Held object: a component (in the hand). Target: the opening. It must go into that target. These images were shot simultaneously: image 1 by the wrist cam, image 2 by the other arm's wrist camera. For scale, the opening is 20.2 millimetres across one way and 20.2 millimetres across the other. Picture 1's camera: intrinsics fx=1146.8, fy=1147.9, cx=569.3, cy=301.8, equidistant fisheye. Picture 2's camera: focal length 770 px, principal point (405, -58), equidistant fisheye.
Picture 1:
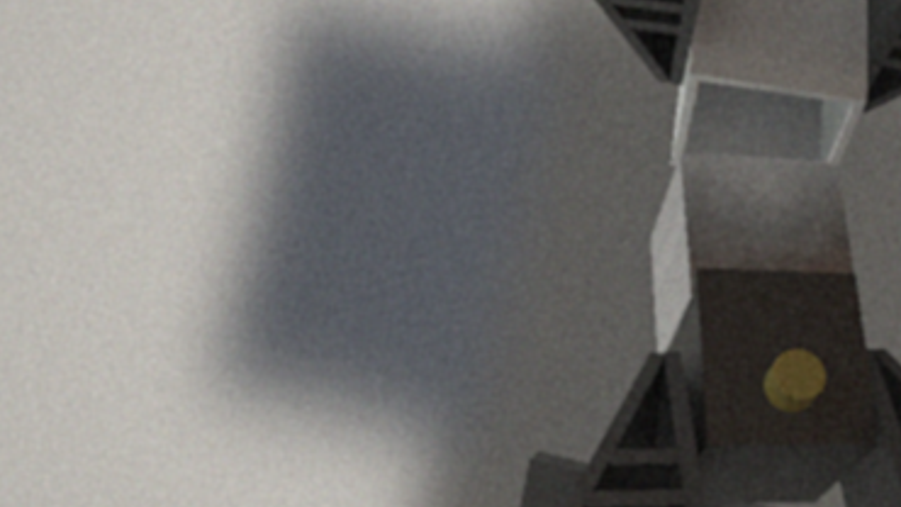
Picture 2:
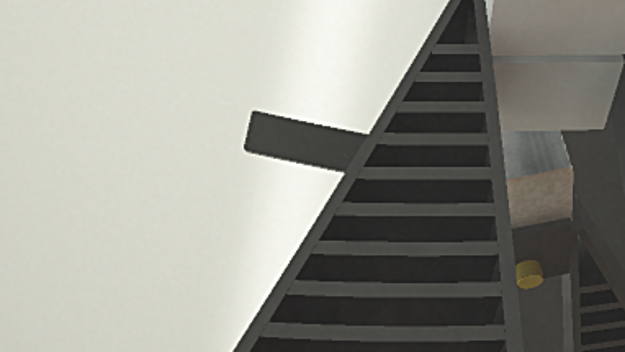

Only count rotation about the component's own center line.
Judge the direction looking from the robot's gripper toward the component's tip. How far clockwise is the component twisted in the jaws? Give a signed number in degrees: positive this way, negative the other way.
5
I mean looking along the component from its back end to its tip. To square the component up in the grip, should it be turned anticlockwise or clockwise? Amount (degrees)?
Anticlockwise, 5°
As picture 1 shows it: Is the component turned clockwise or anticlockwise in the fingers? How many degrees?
Clockwise, 5°
